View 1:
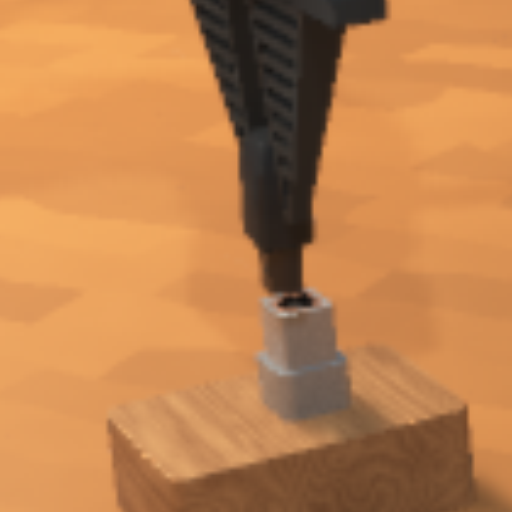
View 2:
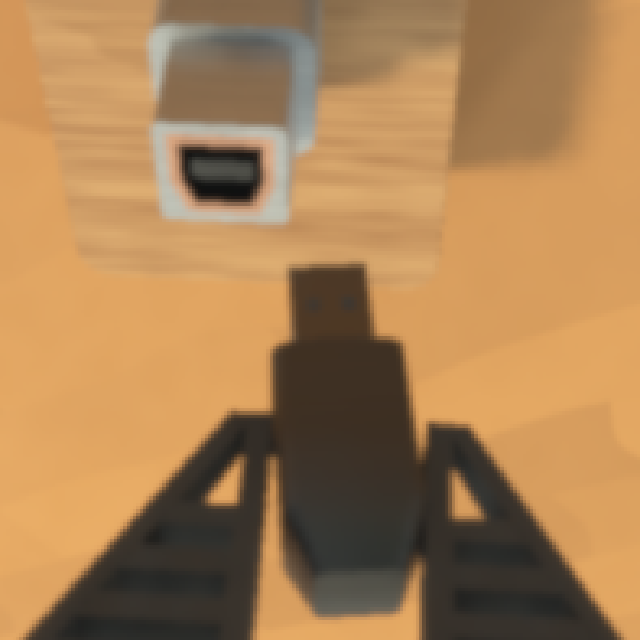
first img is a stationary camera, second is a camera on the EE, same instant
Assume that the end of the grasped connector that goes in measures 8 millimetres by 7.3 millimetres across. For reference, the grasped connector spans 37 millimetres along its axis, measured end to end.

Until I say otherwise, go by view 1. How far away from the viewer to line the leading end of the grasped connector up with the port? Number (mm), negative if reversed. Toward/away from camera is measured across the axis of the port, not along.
13
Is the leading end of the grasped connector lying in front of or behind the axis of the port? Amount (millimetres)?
in front, 13 mm
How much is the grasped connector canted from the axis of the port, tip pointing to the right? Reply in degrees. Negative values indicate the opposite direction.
-3.0
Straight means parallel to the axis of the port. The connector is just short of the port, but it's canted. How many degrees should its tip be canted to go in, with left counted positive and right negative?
-3.0°
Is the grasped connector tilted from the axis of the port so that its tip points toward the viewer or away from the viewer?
away
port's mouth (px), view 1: (295, 302)
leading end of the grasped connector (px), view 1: (281, 287)
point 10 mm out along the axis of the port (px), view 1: (291, 260)
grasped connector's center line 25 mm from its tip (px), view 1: (275, 183)
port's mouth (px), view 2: (222, 175)
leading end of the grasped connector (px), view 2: (325, 288)
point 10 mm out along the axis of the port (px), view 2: (211, 245)
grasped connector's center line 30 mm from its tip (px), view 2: (352, 531)
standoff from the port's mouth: 8 mm
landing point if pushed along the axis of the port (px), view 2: (330, 229)
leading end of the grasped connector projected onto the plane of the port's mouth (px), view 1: (285, 324)
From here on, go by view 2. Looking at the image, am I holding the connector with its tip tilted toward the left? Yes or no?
Yes
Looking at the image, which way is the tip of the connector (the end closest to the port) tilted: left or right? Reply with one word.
left
